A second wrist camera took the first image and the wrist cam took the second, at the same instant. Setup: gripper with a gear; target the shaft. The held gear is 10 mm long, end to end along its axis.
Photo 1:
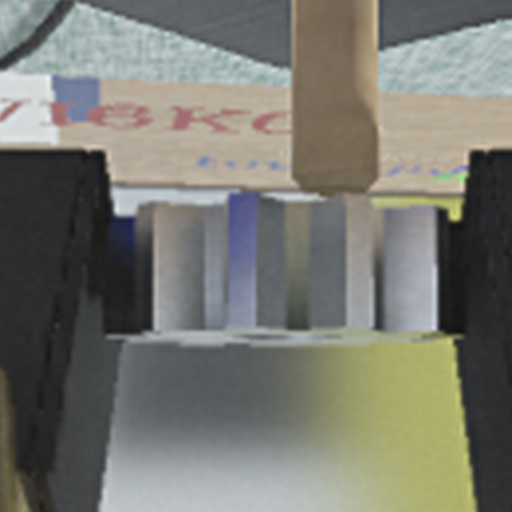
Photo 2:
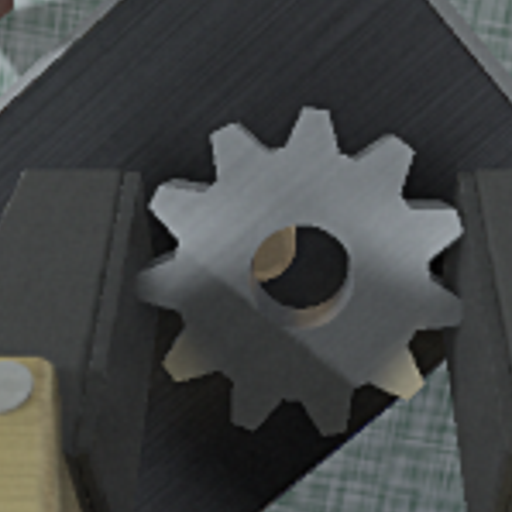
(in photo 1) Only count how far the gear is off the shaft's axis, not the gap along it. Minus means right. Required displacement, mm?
-4.3 mm
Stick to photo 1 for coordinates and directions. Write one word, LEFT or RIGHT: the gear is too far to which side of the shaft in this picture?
LEFT
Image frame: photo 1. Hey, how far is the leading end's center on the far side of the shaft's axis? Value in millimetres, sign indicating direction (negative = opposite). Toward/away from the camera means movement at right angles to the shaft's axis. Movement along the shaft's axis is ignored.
-1.3
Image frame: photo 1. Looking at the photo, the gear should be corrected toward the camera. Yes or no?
No
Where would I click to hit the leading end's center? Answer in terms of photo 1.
(285, 223)
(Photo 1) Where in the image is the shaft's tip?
(335, 191)
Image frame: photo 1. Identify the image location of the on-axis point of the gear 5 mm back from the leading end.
(285, 283)
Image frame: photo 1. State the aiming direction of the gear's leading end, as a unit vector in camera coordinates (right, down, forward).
[0.00, -0.99, 0.11]
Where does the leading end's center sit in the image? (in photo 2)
(301, 262)
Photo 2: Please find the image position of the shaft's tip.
(258, 246)
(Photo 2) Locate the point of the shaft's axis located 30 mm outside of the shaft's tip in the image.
(241, 299)
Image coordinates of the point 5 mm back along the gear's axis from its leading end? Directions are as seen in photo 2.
(301, 269)
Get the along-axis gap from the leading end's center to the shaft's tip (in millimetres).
3.0
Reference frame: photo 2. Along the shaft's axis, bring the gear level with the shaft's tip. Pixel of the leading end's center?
(301, 257)
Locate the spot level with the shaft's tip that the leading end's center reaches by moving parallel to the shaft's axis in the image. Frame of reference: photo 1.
(285, 188)
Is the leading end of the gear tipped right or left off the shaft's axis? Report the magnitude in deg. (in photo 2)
0.0 deg
